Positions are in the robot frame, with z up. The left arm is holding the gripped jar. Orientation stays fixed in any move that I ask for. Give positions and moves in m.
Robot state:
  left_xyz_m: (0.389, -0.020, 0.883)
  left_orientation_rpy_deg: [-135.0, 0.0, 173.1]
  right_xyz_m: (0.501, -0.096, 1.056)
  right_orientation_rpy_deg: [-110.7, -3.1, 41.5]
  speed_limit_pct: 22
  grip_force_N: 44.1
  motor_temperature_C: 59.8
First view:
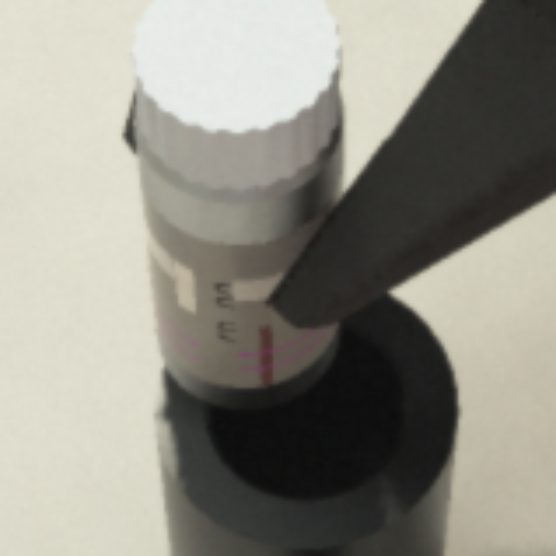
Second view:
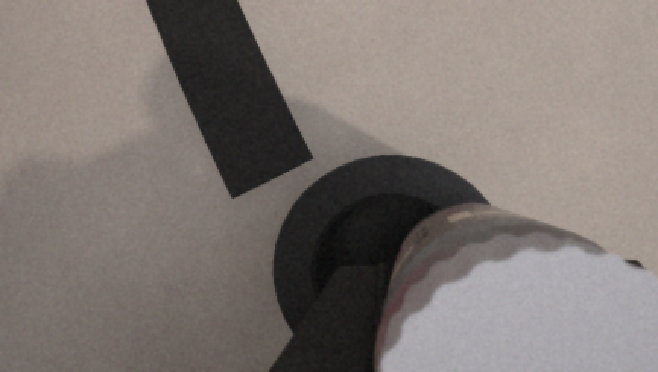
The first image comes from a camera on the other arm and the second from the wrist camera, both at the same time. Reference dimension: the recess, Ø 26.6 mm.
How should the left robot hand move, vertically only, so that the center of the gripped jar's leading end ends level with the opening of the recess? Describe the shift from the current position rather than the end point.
(0.000, 0.000, -0.001)
